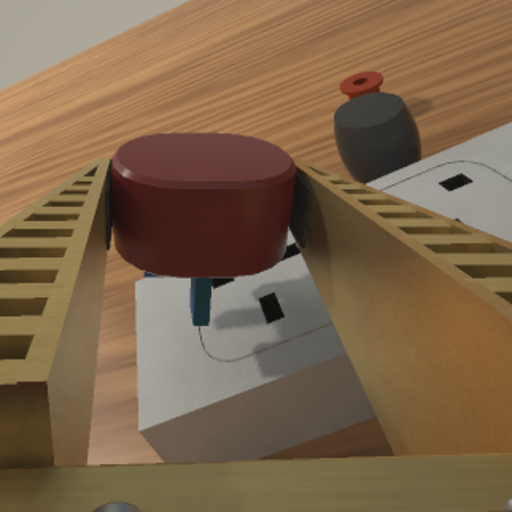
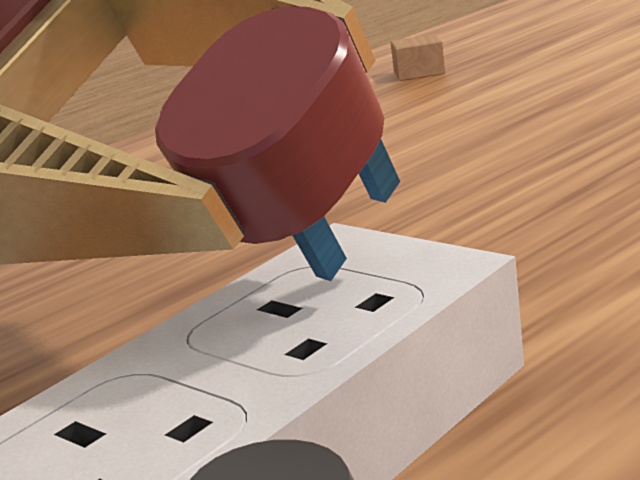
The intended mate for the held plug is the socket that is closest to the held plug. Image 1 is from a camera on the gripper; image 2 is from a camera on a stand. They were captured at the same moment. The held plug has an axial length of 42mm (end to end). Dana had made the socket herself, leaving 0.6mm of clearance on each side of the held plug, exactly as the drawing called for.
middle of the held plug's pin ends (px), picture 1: (195, 295)
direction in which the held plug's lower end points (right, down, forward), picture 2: [0.35, 0.63, 0.69]
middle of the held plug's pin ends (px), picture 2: (325, 220)
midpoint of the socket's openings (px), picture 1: (263, 287)
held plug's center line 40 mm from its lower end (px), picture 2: (252, 85)
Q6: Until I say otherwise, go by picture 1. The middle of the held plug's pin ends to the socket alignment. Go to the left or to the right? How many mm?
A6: right, 18 mm
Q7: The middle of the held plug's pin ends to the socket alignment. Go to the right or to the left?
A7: right
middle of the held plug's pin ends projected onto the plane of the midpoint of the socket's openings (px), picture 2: (333, 277)
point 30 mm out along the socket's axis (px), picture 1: (225, 212)
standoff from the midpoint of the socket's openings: 14 mm
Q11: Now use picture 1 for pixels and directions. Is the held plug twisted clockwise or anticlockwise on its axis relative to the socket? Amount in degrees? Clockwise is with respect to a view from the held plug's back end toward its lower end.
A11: clockwise, 1 degree
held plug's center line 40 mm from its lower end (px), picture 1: (202, 160)
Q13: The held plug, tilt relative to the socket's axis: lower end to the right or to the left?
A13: left
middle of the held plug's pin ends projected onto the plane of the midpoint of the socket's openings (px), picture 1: (214, 327)
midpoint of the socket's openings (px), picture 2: (306, 315)
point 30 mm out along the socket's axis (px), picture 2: (284, 180)
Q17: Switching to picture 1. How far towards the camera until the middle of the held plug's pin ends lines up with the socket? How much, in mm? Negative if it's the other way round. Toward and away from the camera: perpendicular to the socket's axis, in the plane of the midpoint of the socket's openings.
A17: -4
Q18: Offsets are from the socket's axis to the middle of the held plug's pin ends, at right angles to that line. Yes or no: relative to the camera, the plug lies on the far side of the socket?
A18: No
